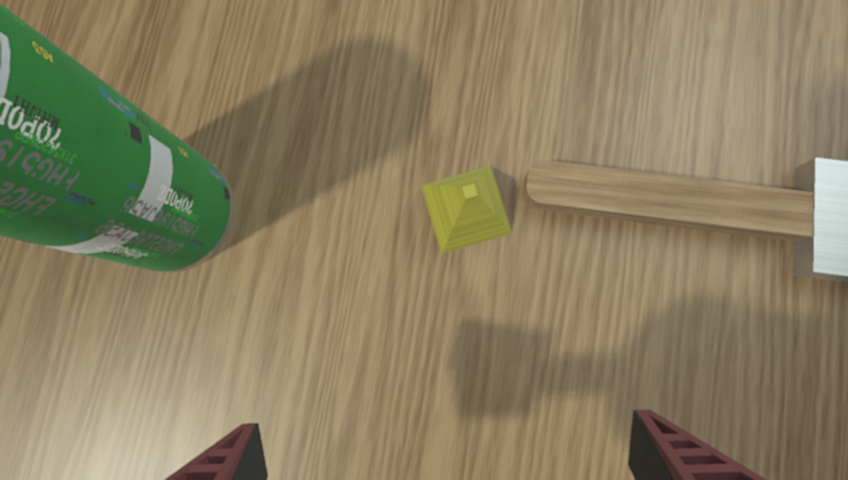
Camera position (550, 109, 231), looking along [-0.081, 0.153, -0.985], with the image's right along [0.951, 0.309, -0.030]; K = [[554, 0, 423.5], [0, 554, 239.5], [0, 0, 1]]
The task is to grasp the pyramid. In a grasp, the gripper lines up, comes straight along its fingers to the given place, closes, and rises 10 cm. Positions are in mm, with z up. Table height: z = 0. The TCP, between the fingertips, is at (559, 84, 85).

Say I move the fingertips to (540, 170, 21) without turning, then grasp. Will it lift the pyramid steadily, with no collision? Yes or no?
Yes

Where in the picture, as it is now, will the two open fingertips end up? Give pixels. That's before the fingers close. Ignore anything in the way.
(346, 184) and (581, 173)

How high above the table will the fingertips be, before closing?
21 mm

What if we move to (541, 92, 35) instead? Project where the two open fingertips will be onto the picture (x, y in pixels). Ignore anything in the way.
(267, 379) and (533, 370)

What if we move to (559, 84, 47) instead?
(301, 425) and (589, 415)
